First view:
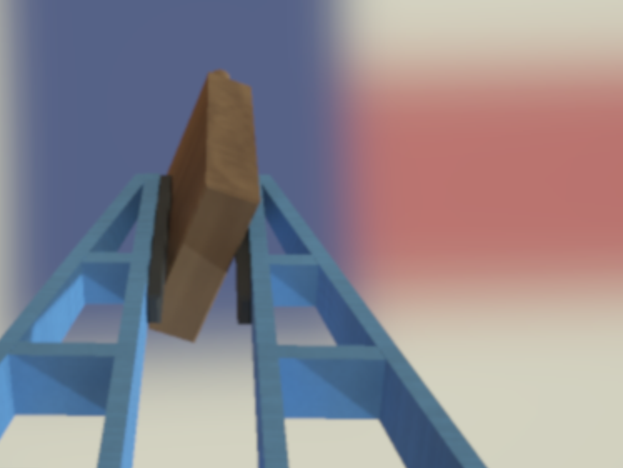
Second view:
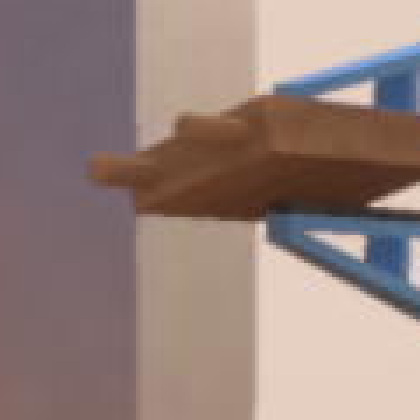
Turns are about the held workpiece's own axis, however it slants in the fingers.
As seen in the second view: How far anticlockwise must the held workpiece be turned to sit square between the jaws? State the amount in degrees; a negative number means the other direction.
-20
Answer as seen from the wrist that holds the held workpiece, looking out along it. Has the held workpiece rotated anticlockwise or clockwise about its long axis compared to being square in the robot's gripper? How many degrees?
Clockwise, 20 degrees
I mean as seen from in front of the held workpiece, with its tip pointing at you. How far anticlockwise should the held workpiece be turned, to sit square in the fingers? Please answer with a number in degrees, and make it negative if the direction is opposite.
-20
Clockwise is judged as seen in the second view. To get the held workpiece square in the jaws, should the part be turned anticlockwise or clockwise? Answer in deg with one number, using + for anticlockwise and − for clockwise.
-20
